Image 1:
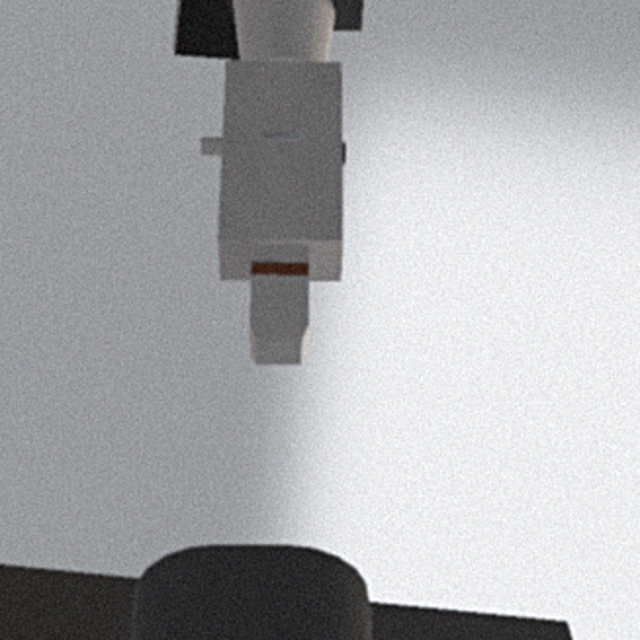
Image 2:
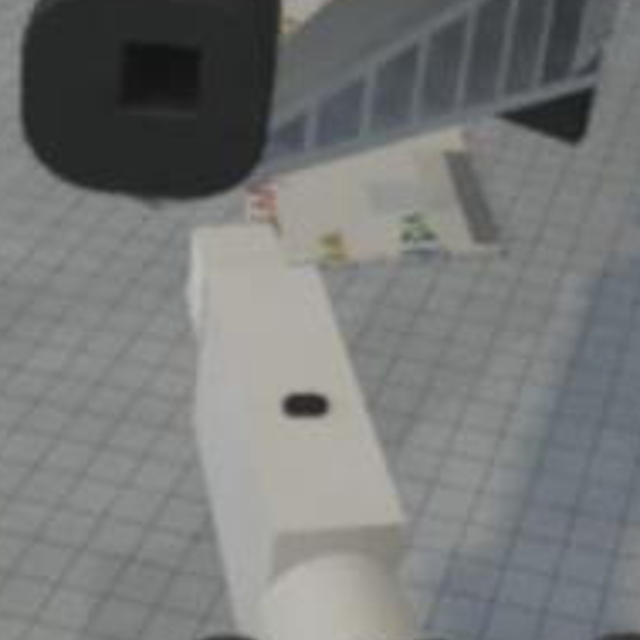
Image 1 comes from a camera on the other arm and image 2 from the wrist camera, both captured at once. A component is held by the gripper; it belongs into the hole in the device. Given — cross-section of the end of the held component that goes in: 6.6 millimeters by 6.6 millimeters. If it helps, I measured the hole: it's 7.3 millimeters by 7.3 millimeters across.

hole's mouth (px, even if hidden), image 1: (274, 608)
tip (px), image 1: (279, 352)
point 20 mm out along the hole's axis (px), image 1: (273, 464)
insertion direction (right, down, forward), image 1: [0.01, 0.69, -0.73]
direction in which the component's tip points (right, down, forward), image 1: [-0.01, 0.84, -0.54]
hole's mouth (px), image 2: (161, 80)
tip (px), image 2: (227, 251)
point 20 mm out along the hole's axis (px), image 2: (132, 190)
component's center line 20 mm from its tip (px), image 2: (270, 405)
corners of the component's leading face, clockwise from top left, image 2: (199, 226), (260, 225), (255, 275), (195, 277)
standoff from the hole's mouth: 28.7 mm
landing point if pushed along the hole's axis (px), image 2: (254, 84)
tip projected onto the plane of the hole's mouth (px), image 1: (281, 551)

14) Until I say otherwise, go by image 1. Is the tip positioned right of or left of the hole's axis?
right

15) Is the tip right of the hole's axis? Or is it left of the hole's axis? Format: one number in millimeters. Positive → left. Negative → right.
-0.8

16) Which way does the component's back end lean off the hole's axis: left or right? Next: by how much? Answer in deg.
1° right

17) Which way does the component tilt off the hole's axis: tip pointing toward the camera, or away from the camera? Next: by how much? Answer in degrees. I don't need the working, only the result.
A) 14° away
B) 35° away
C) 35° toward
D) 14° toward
A

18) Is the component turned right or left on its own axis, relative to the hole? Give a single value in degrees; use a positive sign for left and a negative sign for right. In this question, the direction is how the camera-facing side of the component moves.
1

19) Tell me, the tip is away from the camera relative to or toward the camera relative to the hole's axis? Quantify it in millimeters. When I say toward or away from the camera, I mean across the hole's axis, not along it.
9.0 mm toward

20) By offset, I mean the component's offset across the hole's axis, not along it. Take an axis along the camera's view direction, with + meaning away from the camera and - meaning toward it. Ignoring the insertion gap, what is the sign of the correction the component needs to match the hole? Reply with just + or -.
+

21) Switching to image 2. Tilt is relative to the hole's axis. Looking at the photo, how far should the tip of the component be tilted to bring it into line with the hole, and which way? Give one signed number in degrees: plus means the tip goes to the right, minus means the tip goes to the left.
14°

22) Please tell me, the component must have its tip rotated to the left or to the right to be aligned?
To the right.
